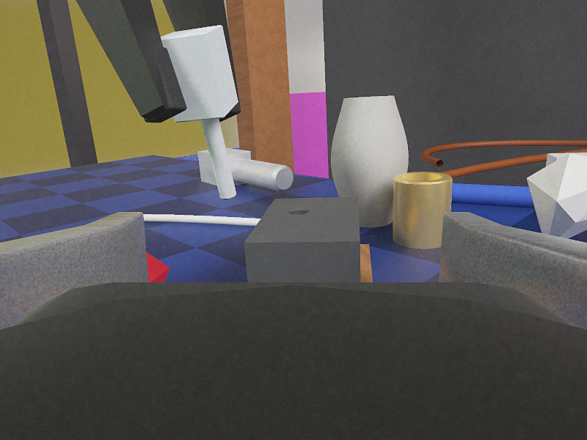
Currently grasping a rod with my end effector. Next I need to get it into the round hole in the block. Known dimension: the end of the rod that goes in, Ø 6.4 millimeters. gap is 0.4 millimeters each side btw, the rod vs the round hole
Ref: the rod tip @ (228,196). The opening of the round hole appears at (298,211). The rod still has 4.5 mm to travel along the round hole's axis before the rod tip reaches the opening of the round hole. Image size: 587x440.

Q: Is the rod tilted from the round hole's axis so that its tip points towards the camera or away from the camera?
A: away
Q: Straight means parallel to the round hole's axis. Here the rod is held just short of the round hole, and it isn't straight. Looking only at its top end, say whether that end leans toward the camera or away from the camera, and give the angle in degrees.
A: Toward the camera, 12°
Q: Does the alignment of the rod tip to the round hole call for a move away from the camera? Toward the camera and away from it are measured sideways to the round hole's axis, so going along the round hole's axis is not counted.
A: no
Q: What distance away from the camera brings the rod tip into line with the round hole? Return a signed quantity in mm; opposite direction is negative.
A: -14.2
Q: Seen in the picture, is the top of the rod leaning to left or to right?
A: left
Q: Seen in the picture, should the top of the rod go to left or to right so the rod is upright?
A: right
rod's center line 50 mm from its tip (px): (195,62)
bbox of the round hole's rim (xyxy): [288, 208, 308, 214]
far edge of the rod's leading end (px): (228,193)
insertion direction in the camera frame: [0.06, 0.96, 0.29]
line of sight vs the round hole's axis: 74°
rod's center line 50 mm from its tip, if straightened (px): (214,59)
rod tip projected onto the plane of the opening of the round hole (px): (229,207)
